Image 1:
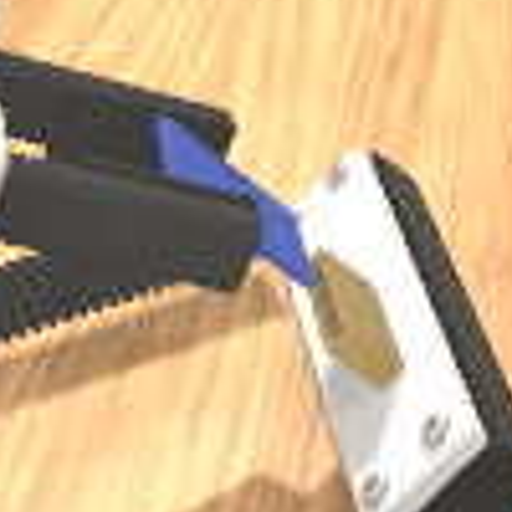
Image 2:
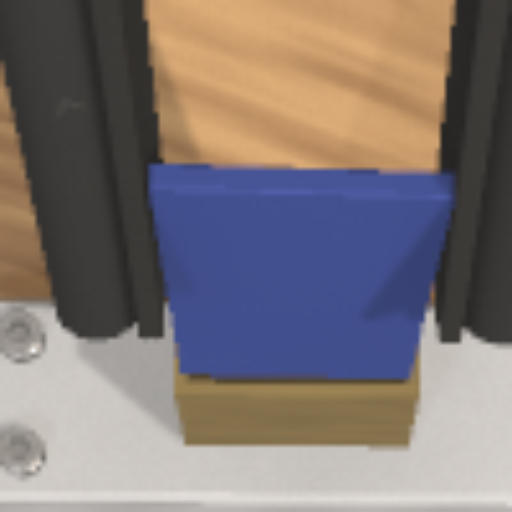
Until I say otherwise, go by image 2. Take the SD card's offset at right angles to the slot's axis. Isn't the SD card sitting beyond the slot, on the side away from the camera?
No

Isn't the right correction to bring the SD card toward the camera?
No
